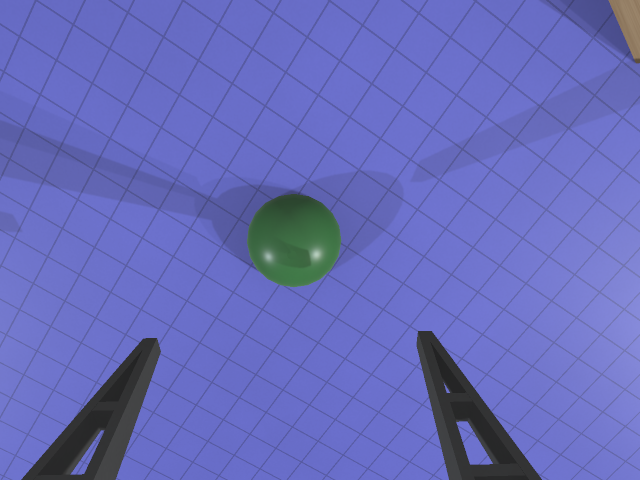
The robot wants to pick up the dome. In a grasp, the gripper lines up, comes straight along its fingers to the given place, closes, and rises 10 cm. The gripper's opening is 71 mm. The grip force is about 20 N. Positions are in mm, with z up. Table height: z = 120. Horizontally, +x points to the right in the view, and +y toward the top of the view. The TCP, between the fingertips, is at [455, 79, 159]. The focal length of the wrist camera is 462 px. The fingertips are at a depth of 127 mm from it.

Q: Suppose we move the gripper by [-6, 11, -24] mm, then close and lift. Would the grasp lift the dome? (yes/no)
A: no

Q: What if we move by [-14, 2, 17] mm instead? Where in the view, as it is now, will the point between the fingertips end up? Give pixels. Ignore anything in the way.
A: [224, 368]

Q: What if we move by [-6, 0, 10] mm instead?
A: [262, 360]

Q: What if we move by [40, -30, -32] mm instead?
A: [407, 372]

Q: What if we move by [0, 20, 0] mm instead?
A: [286, 273]

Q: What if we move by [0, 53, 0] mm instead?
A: [283, 147]
